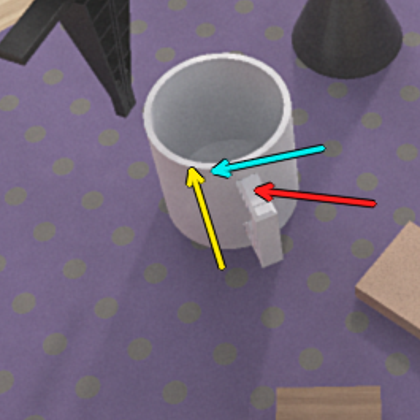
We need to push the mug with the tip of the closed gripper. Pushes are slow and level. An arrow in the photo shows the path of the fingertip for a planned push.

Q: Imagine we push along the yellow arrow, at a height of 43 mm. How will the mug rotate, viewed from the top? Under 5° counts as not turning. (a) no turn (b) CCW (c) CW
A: c
